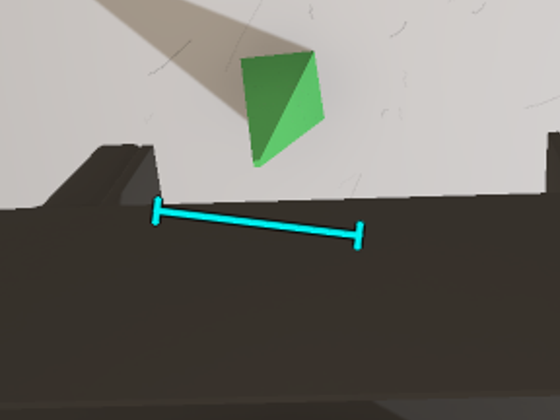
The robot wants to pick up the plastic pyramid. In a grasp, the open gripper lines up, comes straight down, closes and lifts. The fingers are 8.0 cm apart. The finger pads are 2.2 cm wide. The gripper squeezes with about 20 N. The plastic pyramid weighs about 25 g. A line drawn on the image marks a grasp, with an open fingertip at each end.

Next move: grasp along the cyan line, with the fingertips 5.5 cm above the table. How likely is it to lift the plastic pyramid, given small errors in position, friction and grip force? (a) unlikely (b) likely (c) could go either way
a
